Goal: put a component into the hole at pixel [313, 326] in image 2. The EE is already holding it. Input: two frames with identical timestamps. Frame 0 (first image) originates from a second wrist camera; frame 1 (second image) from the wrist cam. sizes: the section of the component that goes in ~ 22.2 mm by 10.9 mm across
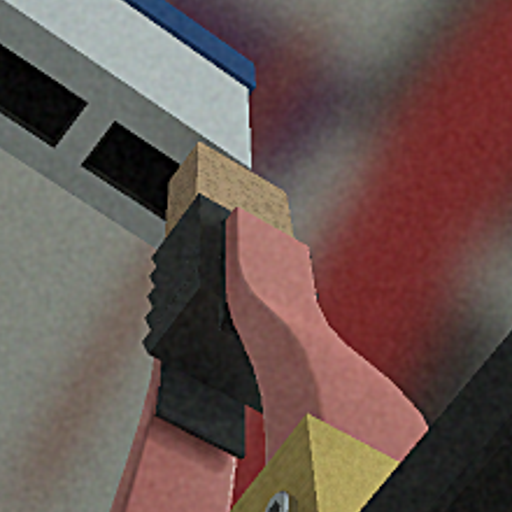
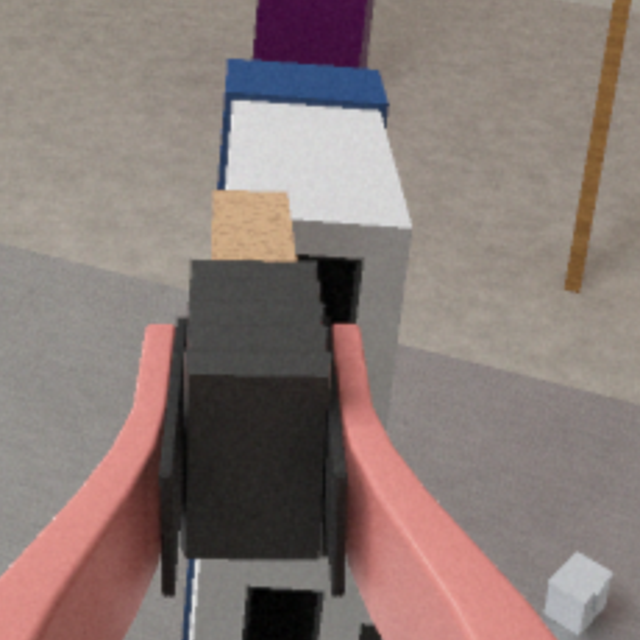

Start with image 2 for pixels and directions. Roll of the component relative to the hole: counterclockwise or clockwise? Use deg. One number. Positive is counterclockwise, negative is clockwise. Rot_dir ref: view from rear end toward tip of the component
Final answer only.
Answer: 3
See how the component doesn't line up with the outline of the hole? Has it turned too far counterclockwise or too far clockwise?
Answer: counterclockwise
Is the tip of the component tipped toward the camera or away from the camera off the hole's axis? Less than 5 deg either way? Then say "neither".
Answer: neither
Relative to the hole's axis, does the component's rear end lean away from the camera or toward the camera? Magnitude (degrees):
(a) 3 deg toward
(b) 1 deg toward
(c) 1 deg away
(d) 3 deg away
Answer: a
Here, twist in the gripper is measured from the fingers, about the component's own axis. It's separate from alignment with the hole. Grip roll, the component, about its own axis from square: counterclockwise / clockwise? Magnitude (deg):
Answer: Clockwise, 2 deg
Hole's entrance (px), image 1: (143, 174)
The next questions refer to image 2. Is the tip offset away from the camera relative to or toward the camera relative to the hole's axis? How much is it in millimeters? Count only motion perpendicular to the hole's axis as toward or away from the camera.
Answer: Toward, 15.7 mm
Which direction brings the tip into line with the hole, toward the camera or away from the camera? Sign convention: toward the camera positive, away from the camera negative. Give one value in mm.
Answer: -15.7
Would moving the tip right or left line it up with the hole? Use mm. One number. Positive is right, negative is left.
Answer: 9.6
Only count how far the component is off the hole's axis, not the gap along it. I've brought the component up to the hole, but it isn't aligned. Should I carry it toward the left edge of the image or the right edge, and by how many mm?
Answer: The right edge, 9.6 mm
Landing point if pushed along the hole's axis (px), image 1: (228, 171)
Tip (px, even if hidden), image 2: (248, 257)
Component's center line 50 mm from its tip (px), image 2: (255, 460)
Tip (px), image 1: (228, 184)
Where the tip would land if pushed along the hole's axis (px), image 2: (248, 238)
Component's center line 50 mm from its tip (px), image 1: (235, 346)
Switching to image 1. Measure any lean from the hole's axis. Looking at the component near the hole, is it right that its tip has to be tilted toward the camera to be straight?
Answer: No
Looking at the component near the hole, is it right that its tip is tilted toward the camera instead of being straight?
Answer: Yes
